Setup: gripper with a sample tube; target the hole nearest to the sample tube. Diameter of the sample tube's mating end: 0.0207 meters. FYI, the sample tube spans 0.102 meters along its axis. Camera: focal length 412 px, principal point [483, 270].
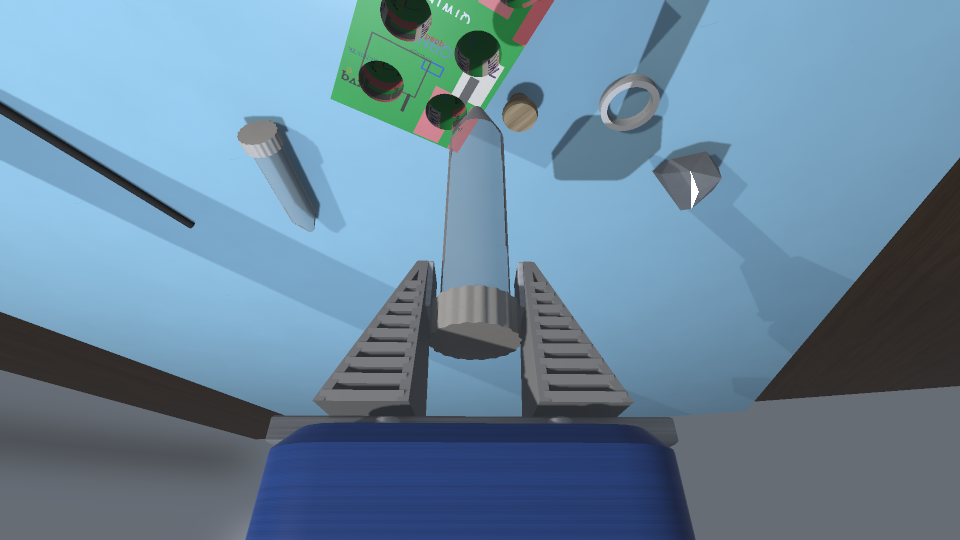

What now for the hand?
It's lined up and straight, so slide it straight in.
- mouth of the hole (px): [478, 54]
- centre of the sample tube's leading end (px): [477, 111]
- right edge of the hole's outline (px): [501, 55]
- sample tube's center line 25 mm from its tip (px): [476, 152]
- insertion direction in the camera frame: [0.00, -0.83, 0.55]
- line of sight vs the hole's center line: 29°
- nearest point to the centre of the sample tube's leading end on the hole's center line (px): [477, 110]
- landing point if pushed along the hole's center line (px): [477, 55]
